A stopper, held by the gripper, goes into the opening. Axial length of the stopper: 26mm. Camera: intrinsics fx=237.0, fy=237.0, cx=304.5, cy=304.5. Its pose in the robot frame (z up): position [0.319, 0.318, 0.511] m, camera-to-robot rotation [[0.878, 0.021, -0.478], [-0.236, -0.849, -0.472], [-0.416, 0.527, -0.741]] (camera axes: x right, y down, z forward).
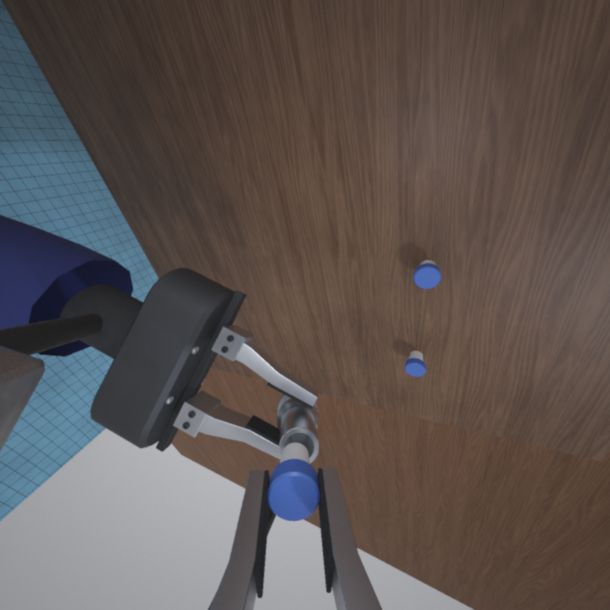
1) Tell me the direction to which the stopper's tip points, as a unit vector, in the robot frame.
[-0.49, -0.41, -0.77]
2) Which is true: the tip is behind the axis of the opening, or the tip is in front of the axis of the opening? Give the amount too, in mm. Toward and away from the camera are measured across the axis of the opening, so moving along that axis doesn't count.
0 mm
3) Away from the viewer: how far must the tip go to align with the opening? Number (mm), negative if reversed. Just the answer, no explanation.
0
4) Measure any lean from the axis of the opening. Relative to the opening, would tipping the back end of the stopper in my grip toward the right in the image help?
Yes
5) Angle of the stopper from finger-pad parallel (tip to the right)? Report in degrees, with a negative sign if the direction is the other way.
2
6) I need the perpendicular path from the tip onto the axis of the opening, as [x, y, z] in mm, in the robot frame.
[2.0, -0.2, -1.3]
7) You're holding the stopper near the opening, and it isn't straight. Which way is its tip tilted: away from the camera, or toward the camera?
toward
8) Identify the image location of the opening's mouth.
(299, 447)
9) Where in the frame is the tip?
(295, 455)
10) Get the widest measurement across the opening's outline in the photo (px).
30 px
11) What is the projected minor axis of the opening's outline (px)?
29 px
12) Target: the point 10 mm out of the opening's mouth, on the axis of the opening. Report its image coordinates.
(299, 459)
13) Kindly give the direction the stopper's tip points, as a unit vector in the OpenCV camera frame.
[-0.01, -0.07, 1.00]
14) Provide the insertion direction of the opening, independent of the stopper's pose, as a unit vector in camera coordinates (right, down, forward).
[-0.05, -0.01, 1.00]
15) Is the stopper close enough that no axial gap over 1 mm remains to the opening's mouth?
no
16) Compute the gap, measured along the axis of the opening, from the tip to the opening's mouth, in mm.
6 mm
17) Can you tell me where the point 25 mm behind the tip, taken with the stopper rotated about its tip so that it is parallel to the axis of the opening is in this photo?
(295, 493)
